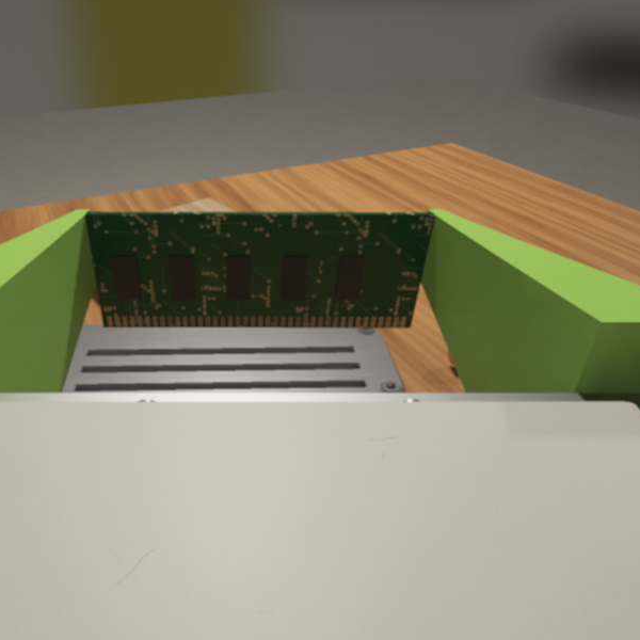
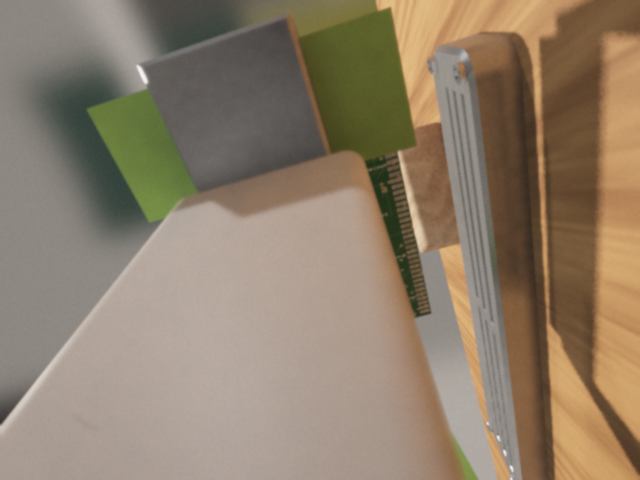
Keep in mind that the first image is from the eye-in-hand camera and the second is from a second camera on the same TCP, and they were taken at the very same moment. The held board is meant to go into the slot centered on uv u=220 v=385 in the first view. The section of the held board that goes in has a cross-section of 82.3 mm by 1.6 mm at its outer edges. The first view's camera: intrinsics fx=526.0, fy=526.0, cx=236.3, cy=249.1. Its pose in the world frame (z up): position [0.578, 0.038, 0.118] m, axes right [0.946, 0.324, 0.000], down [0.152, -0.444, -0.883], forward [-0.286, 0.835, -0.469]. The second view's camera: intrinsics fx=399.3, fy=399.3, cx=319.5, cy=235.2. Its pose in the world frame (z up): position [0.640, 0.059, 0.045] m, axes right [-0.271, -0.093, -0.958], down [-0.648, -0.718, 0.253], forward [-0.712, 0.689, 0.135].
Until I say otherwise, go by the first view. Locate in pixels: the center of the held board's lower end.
(257, 326)

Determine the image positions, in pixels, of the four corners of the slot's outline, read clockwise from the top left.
(81, 385), (359, 381), (360, 386), (79, 390)

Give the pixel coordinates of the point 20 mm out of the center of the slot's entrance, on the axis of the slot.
(219, 329)

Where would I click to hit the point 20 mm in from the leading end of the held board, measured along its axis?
(258, 263)

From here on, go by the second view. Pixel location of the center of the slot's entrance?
(479, 225)

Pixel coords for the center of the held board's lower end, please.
(410, 213)

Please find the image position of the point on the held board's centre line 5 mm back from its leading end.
(395, 218)

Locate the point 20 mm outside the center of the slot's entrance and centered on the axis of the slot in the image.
(417, 241)

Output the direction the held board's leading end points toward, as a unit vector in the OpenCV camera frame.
[0.96, -0.28, -0.08]

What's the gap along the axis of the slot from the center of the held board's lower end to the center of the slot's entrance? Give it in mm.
20.4 mm

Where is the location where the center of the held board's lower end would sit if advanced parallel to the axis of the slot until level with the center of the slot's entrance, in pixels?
(475, 196)

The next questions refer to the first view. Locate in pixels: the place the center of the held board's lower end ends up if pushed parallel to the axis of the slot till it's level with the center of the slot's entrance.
(255, 383)

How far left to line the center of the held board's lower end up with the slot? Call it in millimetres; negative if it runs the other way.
10.0

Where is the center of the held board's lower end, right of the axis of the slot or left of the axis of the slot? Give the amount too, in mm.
10.0 mm right

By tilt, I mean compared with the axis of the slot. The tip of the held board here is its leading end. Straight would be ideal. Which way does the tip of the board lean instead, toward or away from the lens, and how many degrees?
Away from the lens, 3°

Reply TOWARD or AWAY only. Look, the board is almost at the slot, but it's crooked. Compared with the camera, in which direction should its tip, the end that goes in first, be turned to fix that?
TOWARD

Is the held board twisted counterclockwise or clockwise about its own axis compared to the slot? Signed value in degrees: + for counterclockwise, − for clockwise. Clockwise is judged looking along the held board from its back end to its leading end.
-1

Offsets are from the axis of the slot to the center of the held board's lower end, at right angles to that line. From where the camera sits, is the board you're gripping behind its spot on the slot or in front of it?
Behind

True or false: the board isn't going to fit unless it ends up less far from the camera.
True

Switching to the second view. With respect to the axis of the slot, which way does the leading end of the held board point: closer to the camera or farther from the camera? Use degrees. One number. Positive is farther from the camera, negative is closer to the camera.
3

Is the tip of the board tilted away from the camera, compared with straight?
Yes
